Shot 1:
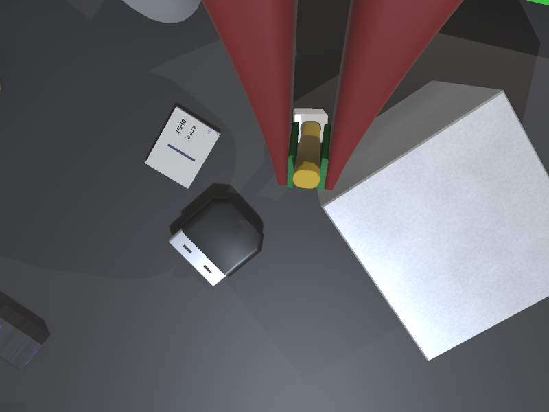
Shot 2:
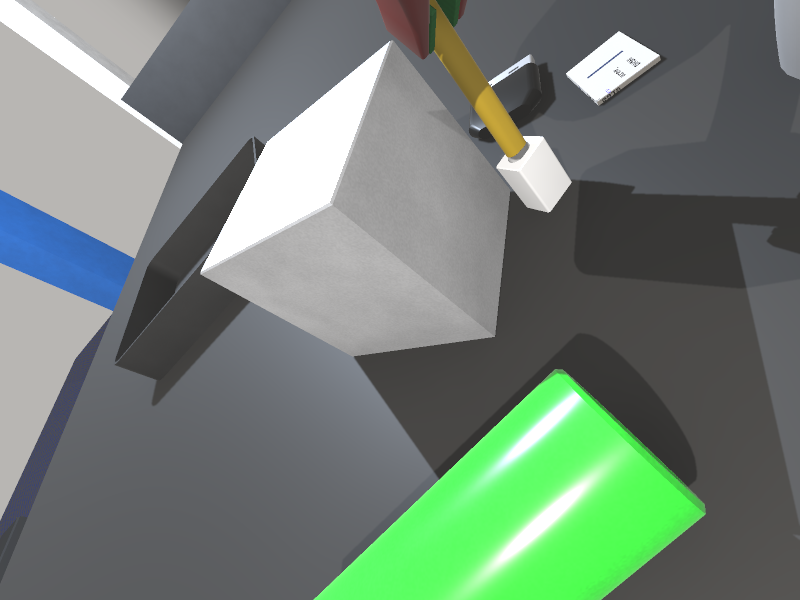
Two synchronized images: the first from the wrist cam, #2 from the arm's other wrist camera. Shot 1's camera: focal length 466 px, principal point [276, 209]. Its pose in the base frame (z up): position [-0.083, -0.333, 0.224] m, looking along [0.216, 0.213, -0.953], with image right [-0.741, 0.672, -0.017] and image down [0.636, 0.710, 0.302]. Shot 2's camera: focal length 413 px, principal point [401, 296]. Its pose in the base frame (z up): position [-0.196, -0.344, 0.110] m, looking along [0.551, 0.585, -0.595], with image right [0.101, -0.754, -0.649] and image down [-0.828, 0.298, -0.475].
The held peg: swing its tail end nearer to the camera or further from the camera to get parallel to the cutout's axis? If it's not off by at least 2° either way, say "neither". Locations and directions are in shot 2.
nearer

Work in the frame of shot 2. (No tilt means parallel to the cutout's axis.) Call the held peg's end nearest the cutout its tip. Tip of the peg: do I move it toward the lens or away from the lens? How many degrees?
Away from the lens, 6°

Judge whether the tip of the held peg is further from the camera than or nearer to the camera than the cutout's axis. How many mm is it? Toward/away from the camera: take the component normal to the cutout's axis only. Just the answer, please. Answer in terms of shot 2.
nearer, 0.3 mm
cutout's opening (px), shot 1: [310, 128]
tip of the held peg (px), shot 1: [311, 128]
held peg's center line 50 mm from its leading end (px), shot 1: [307, 162]
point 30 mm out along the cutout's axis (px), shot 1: [314, 140]
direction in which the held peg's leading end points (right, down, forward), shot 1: [0.09, -0.38, 0.92]
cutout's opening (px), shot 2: [518, 152]
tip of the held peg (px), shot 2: [516, 149]
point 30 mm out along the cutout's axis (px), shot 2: [470, 83]
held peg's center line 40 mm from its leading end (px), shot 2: [448, 46]
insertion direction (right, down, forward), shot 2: [0.65, 0.47, 0.59]
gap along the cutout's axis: 1.7 mm
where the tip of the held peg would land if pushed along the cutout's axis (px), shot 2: [518, 152]
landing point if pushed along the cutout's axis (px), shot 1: [311, 128]

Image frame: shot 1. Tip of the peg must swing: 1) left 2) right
1
